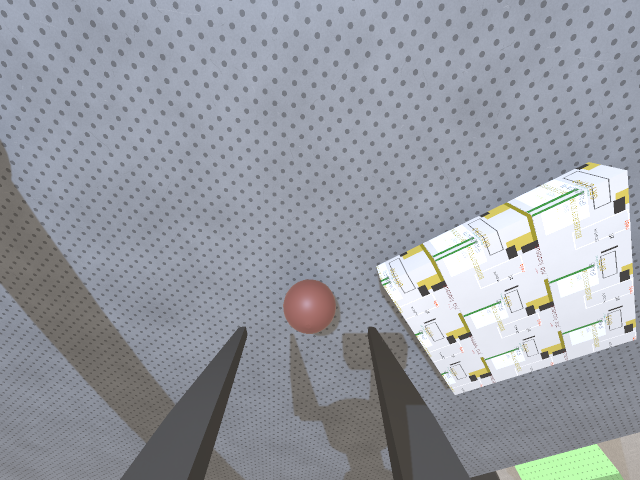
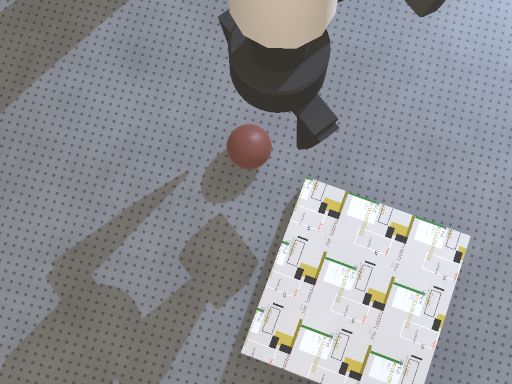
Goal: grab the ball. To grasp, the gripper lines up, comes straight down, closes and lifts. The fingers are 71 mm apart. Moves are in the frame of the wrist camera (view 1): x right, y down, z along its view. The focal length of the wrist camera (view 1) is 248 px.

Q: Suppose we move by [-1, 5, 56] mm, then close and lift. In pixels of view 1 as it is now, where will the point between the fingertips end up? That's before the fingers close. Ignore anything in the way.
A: [310, 311]

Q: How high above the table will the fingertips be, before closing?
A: 23 mm

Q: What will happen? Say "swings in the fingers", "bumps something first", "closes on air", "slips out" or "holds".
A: holds
